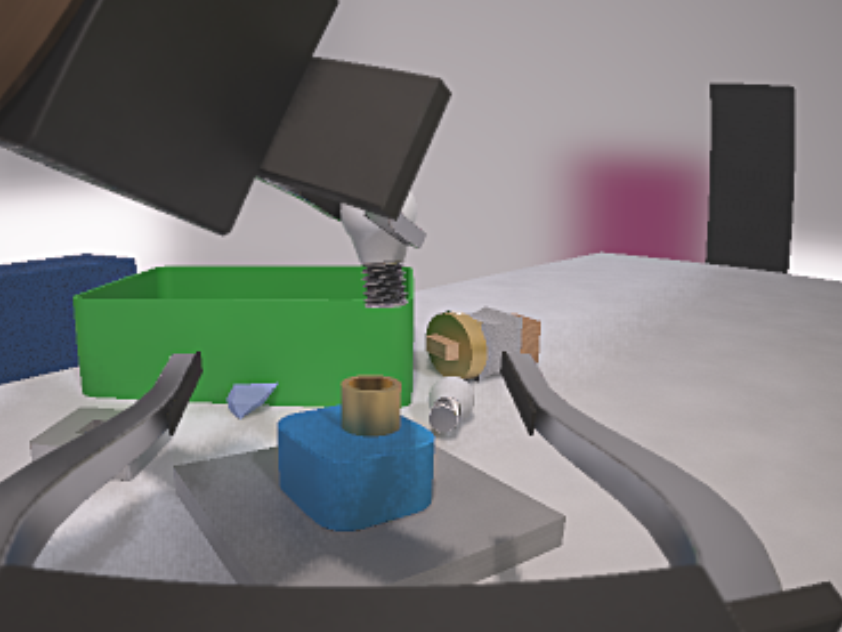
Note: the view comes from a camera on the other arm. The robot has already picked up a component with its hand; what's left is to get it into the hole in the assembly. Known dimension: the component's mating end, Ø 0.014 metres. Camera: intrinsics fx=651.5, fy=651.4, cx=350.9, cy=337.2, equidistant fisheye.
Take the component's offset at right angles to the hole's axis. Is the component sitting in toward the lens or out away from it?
in
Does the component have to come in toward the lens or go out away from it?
out
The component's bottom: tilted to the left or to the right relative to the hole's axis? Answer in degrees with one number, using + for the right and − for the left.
5
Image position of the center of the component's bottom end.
(386, 305)
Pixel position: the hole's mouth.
(371, 383)
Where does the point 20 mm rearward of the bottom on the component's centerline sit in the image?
(381, 241)
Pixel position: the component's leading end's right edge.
(407, 303)
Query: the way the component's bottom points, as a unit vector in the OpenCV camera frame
[0.08, 0.98, 0.17]
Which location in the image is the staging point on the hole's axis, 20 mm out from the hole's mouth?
(371, 324)
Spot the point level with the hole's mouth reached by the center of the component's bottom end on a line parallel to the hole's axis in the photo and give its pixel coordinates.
(385, 390)
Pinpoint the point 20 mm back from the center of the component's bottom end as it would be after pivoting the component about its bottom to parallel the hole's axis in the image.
(386, 241)
